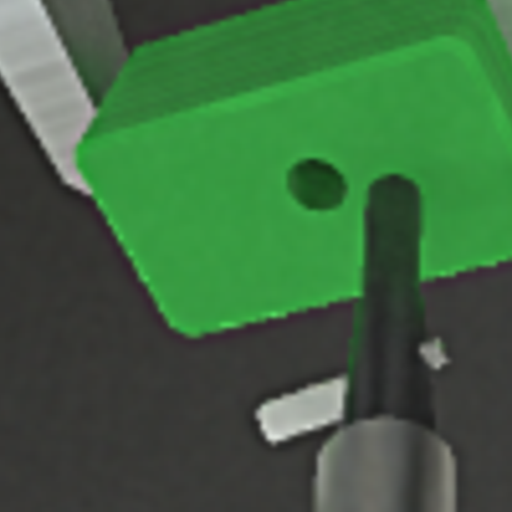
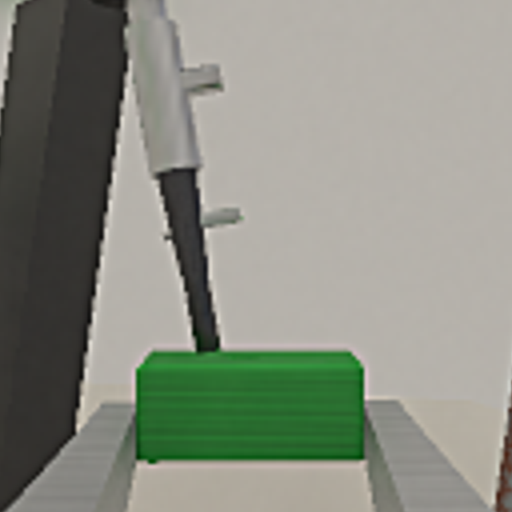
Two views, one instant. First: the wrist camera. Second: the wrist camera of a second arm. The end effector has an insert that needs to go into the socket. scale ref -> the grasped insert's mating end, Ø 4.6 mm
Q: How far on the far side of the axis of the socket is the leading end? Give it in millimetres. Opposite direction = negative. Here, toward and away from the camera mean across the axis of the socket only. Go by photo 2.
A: 3

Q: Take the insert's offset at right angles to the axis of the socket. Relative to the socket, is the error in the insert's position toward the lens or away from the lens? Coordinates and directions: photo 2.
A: Away from the lens

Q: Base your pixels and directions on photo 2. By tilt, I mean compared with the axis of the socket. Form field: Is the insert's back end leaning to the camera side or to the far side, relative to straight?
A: The back end leans 5° to the far side.

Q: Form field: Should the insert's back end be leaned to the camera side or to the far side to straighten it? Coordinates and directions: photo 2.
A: The back end should be leaned 5° to the camera side.

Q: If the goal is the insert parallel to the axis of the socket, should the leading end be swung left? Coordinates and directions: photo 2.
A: Yes
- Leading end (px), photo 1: (393, 196)
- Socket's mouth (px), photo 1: (316, 185)
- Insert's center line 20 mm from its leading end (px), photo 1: (389, 356)
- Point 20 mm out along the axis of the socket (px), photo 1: (251, 337)
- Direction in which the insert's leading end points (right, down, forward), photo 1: [0.03, -0.54, 0.84]
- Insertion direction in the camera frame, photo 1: [0.23, -0.52, 0.82]
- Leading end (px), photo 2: (208, 352)
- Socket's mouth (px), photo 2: (243, 357)
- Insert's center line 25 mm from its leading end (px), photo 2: (183, 212)
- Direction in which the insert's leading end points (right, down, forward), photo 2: [0.18, 0.98, -0.08]
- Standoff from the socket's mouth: 1 mm
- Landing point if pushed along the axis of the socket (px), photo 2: (208, 355)
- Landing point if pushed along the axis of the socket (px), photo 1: (394, 192)

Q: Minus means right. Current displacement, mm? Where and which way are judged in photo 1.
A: -6 mm

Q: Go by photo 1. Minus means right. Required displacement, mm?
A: 6 mm
